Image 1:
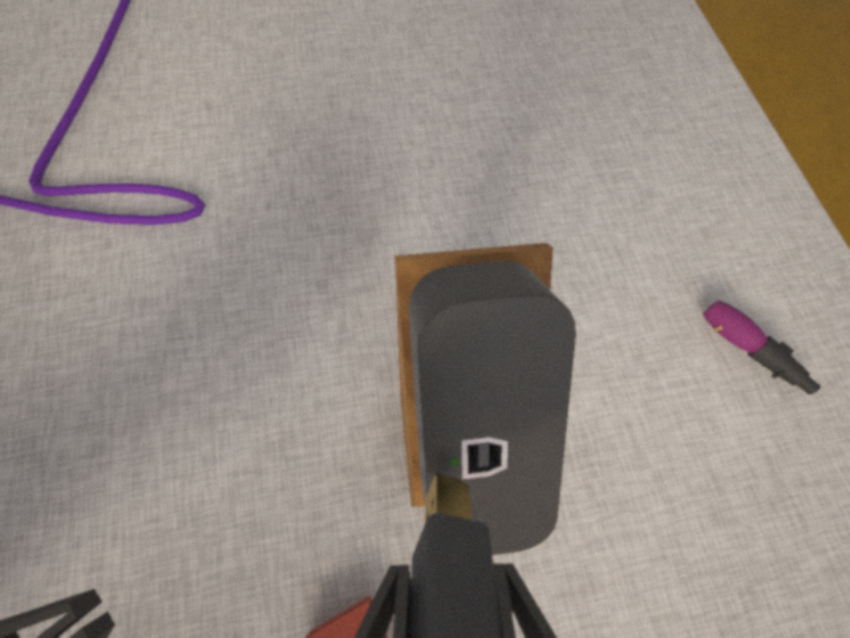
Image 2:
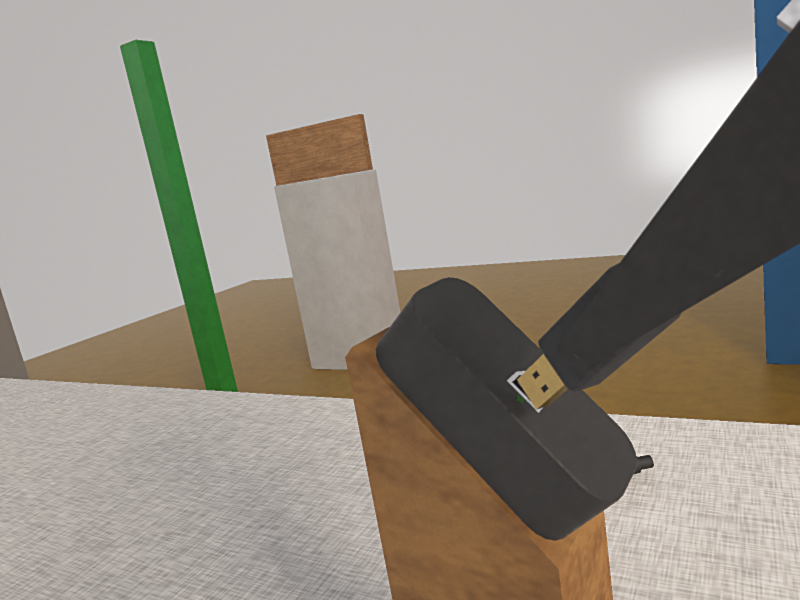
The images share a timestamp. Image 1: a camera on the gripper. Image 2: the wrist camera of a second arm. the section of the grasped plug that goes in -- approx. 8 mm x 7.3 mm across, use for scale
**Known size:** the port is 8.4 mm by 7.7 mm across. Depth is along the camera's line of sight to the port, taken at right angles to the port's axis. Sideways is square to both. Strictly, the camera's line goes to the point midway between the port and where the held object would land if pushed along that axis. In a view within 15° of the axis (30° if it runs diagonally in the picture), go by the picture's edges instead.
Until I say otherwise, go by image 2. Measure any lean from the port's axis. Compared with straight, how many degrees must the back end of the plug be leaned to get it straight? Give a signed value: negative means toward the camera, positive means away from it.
+7.5°
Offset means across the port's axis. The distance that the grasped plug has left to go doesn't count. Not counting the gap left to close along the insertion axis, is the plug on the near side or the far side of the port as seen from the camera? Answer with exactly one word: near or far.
near
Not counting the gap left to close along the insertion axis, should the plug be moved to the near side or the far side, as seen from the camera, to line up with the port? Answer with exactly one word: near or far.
far
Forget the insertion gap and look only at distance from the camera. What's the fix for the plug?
Move it away from the camera.
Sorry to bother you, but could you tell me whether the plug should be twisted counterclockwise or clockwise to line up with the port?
Counterclockwise
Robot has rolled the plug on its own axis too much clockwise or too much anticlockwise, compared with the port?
clockwise
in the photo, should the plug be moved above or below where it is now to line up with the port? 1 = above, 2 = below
1
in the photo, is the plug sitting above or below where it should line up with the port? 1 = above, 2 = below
2
